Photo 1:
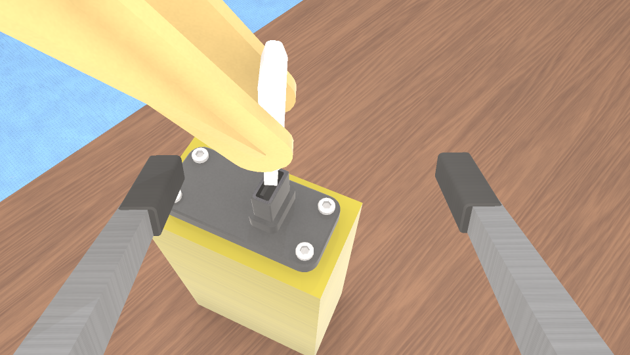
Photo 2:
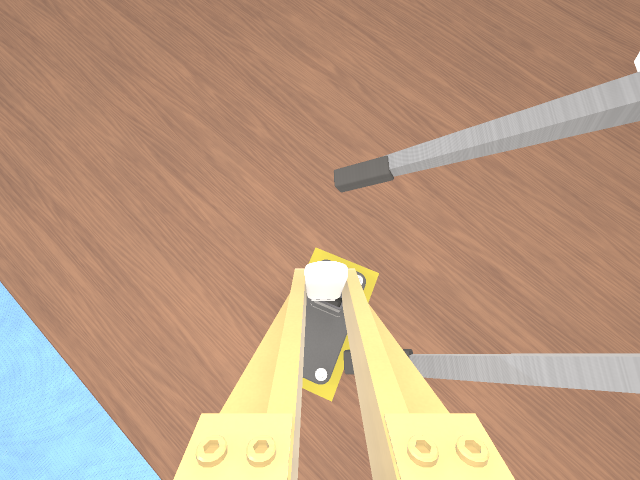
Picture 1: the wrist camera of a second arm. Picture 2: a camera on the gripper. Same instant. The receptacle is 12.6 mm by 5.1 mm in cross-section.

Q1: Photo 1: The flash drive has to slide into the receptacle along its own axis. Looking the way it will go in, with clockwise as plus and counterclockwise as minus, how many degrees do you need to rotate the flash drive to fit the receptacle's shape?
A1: +23°
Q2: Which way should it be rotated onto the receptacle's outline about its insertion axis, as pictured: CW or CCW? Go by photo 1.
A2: CW
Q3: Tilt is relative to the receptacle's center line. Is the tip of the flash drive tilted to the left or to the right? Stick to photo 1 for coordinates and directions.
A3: The tip is tilted to the left.
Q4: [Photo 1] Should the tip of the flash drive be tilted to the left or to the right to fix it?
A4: The tip should be tilted to the right.
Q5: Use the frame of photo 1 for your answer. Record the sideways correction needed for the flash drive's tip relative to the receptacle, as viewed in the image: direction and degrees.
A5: Right, 4°
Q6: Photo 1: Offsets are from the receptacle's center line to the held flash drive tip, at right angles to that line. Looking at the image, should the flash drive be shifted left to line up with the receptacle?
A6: Yes
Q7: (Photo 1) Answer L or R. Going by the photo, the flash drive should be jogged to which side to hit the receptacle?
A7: L
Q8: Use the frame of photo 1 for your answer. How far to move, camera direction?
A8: 3.7 mm toward the camera.
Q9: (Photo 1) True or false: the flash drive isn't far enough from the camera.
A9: False
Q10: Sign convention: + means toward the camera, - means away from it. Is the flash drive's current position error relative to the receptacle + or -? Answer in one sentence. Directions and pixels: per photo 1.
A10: The error is -.
